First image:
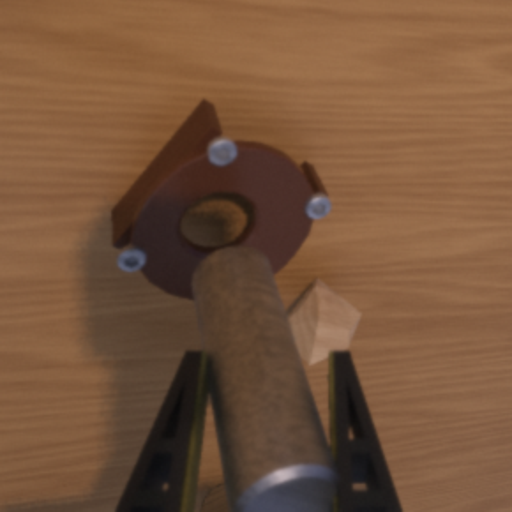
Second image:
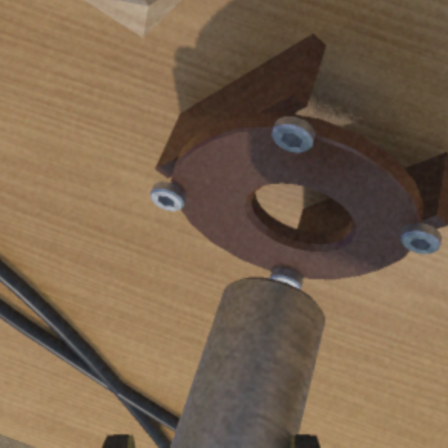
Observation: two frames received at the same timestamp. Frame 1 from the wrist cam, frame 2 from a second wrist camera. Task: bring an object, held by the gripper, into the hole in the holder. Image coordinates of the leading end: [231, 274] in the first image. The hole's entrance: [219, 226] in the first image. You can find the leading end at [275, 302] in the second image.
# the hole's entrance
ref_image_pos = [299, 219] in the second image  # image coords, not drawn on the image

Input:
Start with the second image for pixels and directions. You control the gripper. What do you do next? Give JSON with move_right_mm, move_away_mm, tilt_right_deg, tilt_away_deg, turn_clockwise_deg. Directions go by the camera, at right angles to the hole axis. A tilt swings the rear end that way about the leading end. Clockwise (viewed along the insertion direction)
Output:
{"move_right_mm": 0.0, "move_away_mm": 0.0, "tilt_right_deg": 0, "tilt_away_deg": 0, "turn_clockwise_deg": 0}
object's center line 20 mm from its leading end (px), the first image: [250, 354]
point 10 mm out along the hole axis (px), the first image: [226, 256]
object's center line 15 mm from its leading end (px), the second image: [247, 398]
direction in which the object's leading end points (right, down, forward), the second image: [0.27, -0.71, 0.65]
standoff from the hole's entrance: 0.0154 m
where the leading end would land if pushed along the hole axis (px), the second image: [299, 219]
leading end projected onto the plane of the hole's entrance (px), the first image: [219, 226]

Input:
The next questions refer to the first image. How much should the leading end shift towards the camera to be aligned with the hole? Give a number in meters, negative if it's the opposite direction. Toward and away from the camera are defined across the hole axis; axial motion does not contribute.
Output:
0.0000
